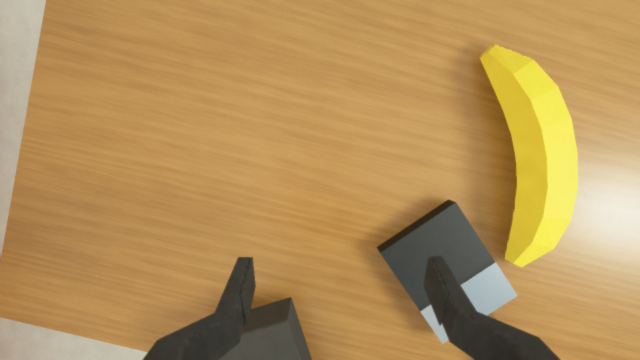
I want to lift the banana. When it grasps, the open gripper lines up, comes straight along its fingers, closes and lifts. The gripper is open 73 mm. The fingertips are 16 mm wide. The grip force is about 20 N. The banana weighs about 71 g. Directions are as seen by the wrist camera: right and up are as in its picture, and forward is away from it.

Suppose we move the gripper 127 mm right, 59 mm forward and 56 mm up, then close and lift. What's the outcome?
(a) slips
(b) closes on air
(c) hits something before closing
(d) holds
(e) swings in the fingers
d
